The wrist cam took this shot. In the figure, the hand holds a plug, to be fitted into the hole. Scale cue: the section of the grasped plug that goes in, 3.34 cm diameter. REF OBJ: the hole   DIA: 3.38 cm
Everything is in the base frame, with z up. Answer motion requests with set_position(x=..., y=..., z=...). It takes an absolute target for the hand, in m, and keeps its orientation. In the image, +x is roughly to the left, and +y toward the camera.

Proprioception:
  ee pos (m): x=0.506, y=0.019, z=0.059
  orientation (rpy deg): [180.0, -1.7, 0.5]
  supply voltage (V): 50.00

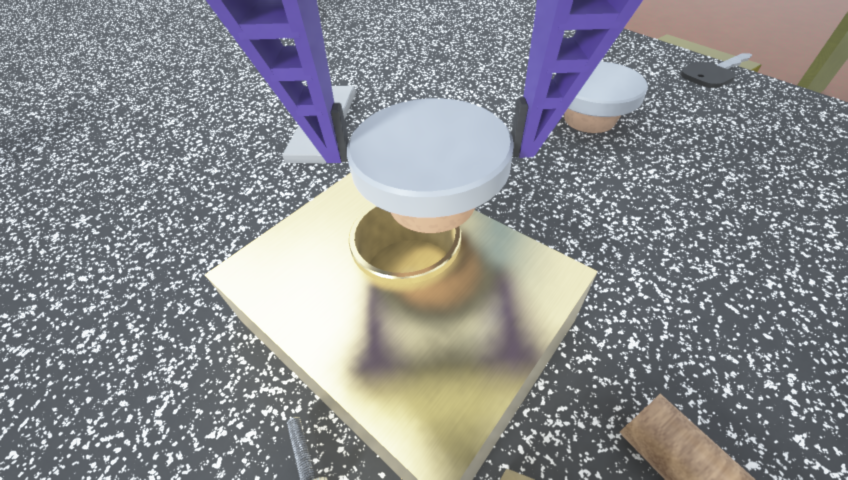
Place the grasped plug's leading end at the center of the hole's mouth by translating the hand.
set_position(x=0.516, y=0.024, z=0.051)
